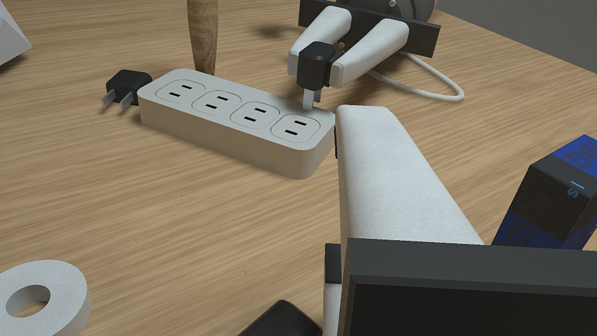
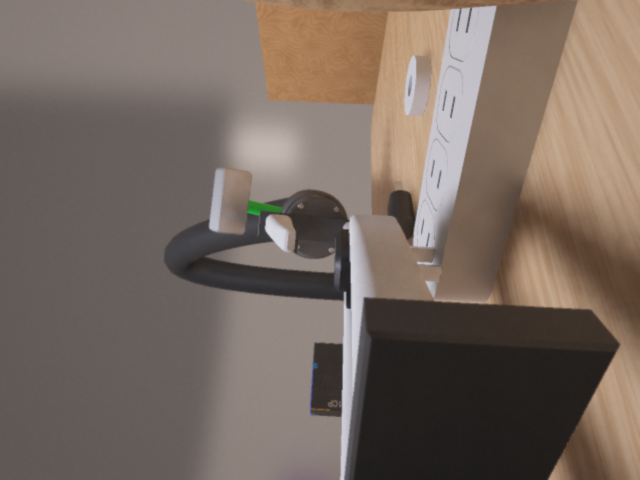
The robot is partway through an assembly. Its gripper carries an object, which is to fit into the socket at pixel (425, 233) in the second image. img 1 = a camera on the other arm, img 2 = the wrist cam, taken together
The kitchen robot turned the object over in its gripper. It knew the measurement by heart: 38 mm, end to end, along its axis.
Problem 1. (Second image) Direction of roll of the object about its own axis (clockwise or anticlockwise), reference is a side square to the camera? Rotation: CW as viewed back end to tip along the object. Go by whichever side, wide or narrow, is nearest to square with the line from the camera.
clockwise
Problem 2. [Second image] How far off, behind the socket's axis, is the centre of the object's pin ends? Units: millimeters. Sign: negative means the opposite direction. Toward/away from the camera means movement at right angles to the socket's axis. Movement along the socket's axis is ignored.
-25.8
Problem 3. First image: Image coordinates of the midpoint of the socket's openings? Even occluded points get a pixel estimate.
(295, 127)
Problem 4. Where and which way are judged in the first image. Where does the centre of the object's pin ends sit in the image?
(311, 105)
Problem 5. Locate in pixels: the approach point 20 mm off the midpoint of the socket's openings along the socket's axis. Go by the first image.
(298, 97)
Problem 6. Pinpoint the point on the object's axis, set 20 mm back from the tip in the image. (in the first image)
(314, 76)
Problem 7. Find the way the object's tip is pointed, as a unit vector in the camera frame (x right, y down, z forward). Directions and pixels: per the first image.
[-0.09, 0.80, 0.59]
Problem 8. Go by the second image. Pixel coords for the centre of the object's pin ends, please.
(437, 263)
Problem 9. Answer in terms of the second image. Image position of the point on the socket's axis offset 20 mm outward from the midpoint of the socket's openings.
(379, 231)
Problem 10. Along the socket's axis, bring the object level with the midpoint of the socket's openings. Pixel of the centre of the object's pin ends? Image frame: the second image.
(439, 264)
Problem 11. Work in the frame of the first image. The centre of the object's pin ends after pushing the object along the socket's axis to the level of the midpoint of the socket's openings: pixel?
(311, 107)
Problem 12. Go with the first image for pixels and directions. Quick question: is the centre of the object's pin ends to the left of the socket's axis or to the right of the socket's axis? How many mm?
8.1 mm right
